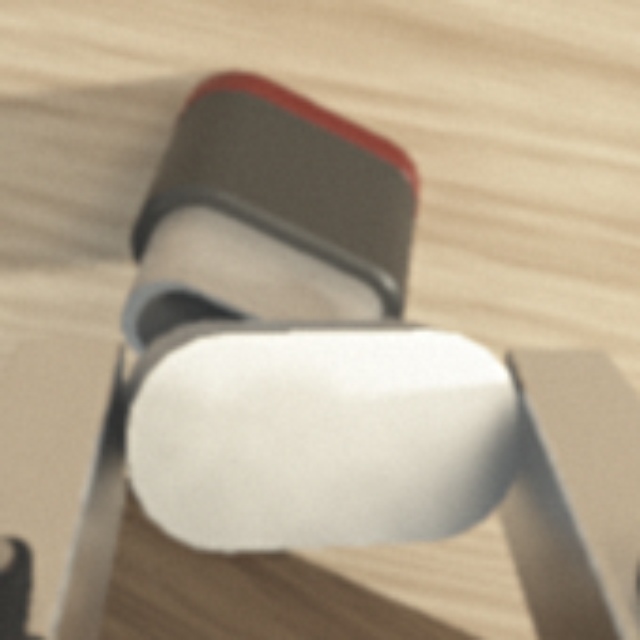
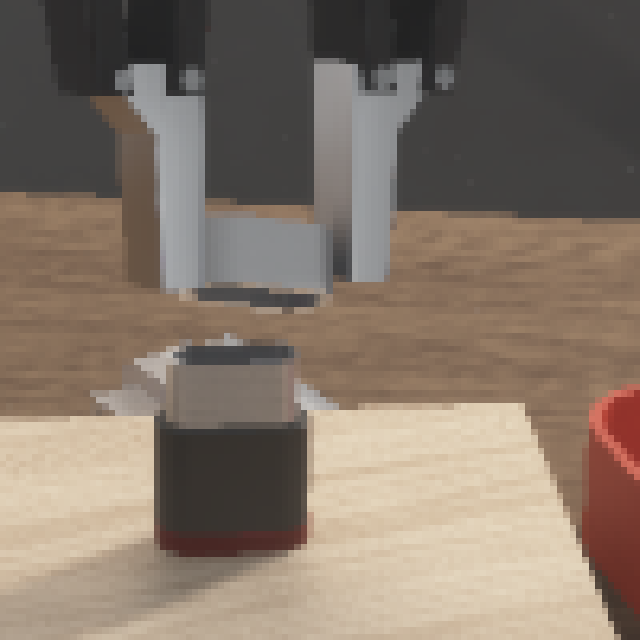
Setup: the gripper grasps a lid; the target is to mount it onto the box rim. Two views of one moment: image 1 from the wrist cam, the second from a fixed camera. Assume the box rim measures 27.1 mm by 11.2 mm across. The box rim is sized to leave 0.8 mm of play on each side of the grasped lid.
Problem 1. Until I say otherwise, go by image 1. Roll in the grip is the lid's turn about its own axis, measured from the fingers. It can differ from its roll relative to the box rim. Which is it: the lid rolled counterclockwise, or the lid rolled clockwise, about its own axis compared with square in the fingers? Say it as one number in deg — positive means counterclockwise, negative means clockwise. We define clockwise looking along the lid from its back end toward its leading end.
+1

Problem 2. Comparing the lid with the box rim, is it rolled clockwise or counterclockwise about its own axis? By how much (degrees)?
counterclockwise, 25°

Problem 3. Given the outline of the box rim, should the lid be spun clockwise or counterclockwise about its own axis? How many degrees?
clockwise, 25°

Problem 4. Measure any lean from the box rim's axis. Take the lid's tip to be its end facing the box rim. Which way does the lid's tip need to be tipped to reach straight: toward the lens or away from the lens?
Toward the lens, by 35°.

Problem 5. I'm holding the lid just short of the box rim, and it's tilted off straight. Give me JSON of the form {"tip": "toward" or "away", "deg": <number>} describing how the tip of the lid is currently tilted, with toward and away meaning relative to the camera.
{"tip": "away", "deg": 35}

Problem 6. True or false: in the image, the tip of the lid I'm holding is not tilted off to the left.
False

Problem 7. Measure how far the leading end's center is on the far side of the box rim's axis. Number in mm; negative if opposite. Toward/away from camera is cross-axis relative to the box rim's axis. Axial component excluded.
-3.5

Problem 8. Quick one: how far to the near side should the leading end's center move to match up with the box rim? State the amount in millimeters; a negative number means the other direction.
-3.5
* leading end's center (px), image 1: (300, 415)
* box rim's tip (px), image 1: (246, 360)
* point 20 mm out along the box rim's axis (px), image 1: (210, 498)
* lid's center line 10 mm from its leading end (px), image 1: (320, 432)
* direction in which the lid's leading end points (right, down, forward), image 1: [-0.18, -0.01, 0.98]
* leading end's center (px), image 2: (255, 297)
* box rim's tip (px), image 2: (232, 354)
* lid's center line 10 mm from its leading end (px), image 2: (254, 249)
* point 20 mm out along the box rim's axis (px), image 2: (232, 262)
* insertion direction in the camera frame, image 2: [-0.01, 0.91, 0.40]
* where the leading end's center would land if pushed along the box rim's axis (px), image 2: (255, 343)
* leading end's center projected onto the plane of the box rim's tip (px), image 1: (313, 348)
